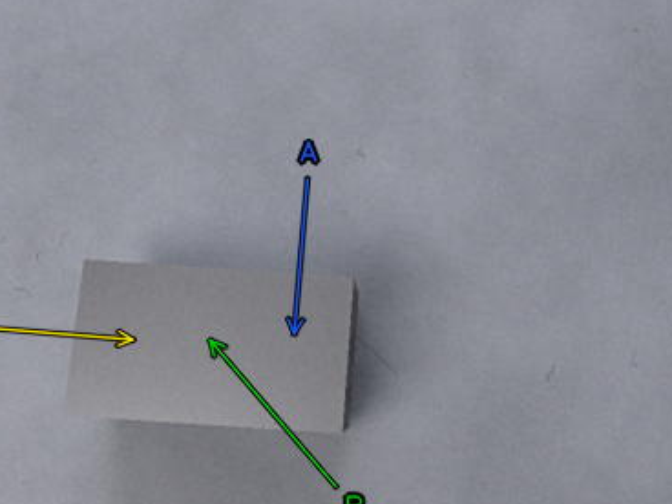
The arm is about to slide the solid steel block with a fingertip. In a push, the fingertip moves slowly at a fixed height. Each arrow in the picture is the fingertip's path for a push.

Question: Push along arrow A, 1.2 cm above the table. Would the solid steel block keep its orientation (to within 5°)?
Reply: No

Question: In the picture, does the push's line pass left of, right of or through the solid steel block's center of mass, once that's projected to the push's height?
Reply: Right of it

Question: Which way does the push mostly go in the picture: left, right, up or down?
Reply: down
